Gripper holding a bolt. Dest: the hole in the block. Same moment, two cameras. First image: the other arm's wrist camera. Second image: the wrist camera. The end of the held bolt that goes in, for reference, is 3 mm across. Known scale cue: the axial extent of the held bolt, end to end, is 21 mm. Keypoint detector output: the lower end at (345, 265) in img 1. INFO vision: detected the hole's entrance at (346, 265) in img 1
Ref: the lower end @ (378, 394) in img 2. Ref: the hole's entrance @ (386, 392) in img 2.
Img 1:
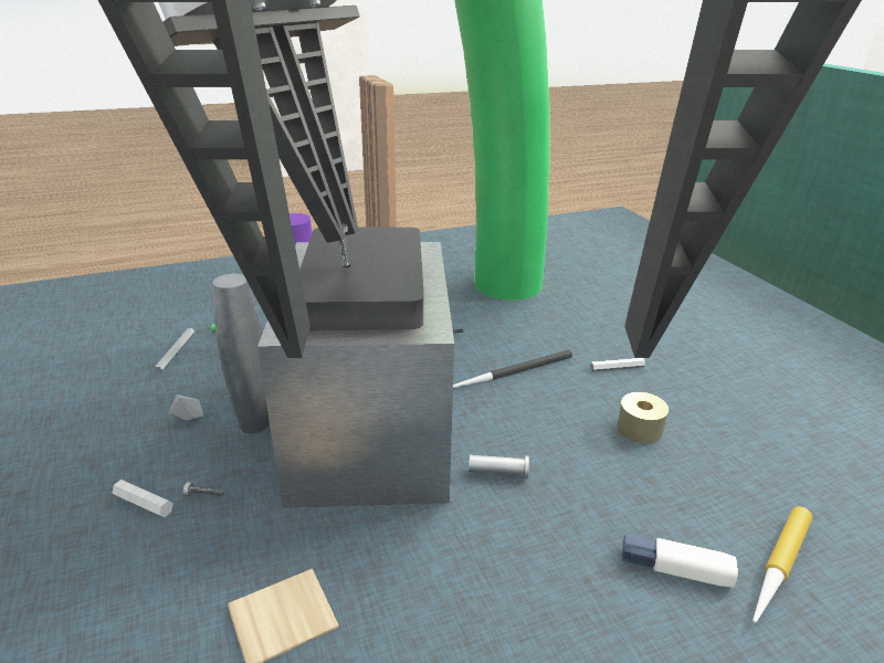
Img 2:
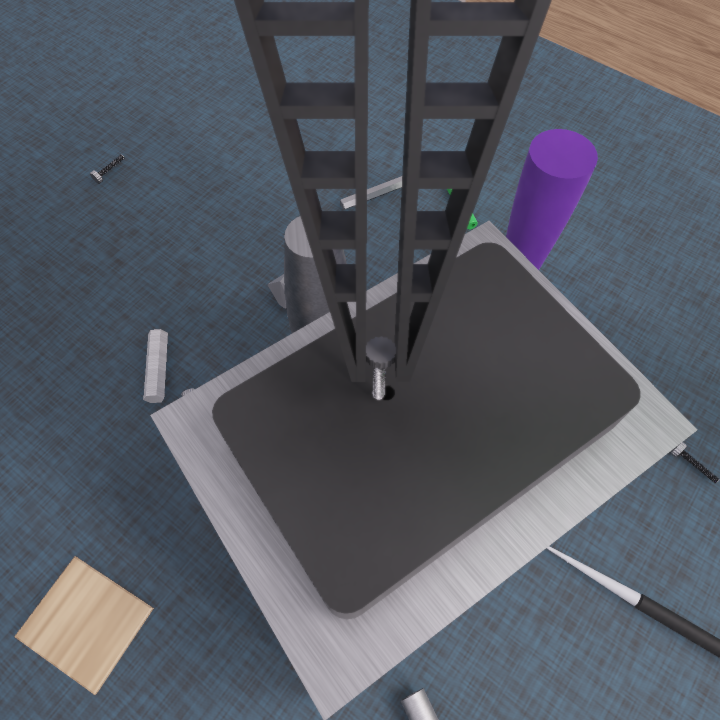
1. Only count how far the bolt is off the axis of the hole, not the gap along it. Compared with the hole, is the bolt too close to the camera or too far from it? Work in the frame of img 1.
Too close
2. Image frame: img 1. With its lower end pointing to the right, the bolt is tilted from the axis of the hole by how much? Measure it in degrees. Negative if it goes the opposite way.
4
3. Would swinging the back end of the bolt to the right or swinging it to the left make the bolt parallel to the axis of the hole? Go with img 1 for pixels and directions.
right
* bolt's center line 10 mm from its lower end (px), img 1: (343, 246)
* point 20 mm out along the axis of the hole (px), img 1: (344, 228)
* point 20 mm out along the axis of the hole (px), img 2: (389, 356)
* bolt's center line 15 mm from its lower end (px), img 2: (380, 363)
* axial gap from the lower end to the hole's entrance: 1.3 mm
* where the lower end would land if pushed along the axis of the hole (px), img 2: (378, 396)
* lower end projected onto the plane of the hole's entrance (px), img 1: (345, 267)
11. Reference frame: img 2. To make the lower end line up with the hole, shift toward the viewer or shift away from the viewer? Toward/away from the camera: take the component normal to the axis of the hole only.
away
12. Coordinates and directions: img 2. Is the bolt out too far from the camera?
No
